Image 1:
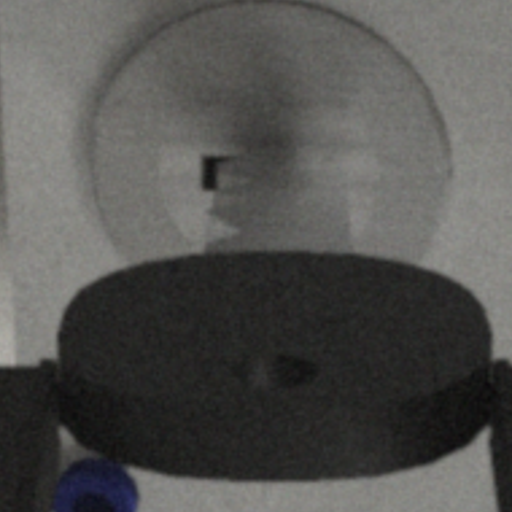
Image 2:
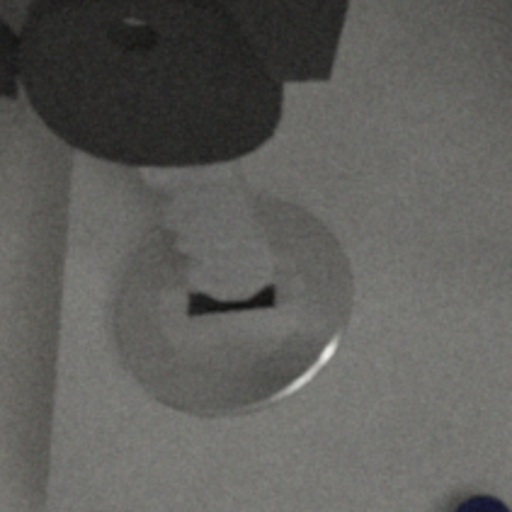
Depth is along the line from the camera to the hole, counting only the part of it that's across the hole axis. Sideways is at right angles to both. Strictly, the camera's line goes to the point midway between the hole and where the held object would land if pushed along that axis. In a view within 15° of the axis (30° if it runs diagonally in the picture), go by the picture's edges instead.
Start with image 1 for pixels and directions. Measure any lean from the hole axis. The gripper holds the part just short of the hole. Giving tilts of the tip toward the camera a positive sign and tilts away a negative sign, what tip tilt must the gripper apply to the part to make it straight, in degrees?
+11°
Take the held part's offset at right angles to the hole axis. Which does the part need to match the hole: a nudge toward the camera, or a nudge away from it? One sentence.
It needs a nudge away from the camera.
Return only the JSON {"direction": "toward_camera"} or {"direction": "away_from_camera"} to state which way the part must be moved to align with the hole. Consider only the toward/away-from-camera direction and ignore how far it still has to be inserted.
{"direction": "away_from_camera"}
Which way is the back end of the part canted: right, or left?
It's canted right.
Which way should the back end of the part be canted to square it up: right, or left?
It should be canted left.
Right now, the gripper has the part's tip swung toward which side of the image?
Left
